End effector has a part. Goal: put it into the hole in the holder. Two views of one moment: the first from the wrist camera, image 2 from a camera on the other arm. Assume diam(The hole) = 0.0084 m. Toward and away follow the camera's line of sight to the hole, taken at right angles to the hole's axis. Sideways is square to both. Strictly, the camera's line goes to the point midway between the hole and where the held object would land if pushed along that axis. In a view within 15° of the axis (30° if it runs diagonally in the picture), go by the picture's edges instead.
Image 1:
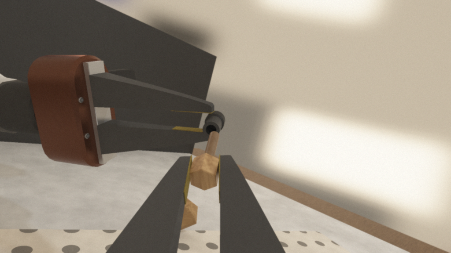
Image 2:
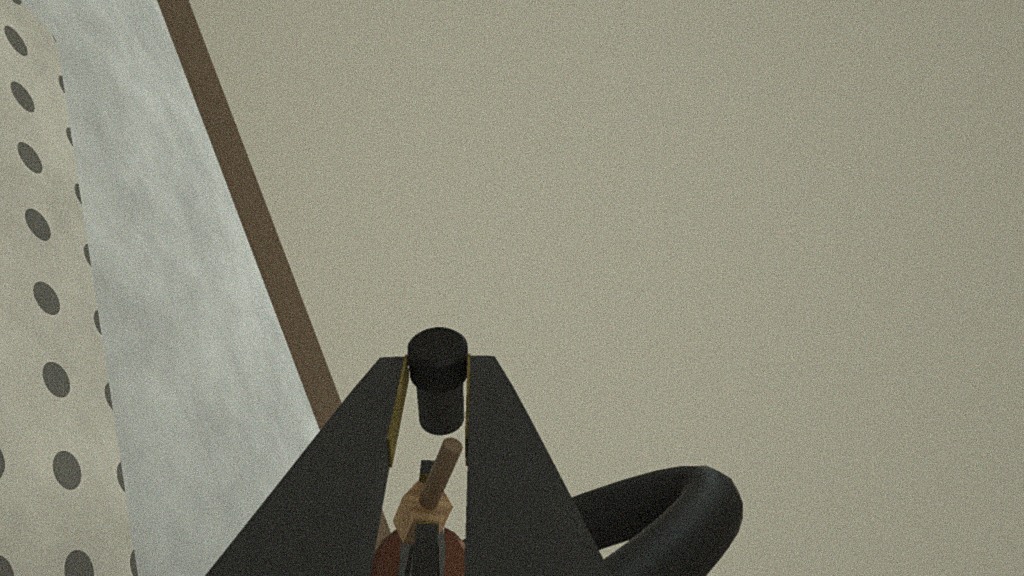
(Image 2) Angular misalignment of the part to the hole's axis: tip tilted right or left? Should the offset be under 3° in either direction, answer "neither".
Right
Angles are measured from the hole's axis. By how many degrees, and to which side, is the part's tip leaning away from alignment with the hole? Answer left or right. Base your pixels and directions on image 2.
18.9 degrees, right
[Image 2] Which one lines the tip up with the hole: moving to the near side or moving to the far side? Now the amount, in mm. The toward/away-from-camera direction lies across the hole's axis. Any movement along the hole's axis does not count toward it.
5 mm to the near side
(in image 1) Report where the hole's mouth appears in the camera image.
[211, 130]
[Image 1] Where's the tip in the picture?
[214, 134]
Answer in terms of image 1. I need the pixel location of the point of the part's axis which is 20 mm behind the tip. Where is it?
[209, 153]
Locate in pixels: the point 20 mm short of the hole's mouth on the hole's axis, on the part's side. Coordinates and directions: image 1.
[206, 138]
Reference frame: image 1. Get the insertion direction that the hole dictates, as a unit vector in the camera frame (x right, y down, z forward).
[0.10, -0.29, 0.95]
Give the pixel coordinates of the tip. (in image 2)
[453, 444]
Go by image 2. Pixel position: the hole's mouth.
[441, 418]
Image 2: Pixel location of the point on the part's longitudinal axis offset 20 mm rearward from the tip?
[435, 484]
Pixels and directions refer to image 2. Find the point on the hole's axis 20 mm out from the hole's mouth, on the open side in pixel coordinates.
[444, 461]
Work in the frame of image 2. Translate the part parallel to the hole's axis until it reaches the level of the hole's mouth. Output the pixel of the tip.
[451, 404]
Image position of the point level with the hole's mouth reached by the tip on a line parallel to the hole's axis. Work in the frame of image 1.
[217, 126]
